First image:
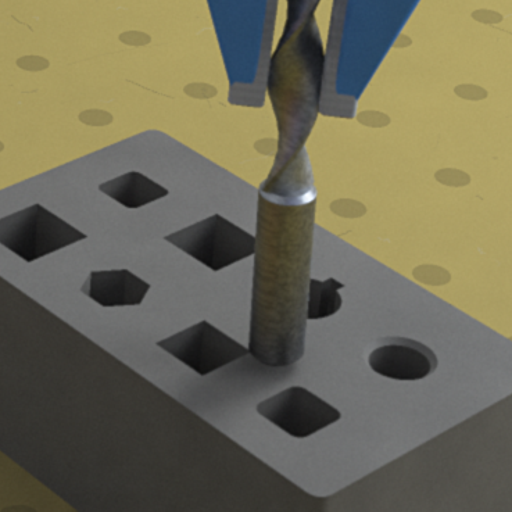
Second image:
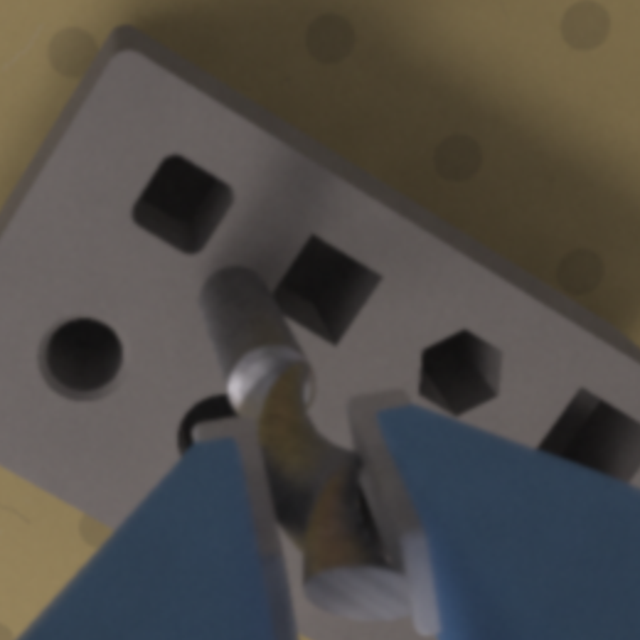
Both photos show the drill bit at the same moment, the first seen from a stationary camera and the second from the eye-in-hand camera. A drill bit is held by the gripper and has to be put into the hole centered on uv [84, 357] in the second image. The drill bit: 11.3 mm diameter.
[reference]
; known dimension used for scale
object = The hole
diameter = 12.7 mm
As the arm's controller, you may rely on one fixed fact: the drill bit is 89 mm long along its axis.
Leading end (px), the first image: [276, 353]
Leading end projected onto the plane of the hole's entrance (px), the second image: [231, 294]
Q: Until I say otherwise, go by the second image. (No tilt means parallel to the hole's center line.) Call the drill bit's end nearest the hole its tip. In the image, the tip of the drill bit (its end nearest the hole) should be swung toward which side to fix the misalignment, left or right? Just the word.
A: right
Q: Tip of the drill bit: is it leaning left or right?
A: Left.
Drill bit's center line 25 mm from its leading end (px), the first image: [283, 250]
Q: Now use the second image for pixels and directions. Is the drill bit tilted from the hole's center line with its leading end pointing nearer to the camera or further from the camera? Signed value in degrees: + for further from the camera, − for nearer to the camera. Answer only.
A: 1
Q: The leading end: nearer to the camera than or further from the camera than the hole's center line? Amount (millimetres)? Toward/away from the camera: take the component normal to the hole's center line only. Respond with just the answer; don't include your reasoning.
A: Nearer, 7.8 mm
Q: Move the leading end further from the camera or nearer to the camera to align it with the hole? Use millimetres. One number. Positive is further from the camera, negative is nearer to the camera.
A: 7.8
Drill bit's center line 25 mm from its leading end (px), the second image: [256, 350]
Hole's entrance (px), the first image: [400, 358]
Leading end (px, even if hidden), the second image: [233, 298]
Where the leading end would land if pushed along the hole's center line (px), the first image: [275, 361]
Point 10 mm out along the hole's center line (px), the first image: [406, 317]
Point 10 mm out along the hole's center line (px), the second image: [83, 380]
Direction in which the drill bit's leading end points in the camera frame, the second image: [-0.06, -0.19, 0.98]
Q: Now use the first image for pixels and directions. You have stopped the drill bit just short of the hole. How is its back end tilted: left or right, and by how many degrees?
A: Left, 2°
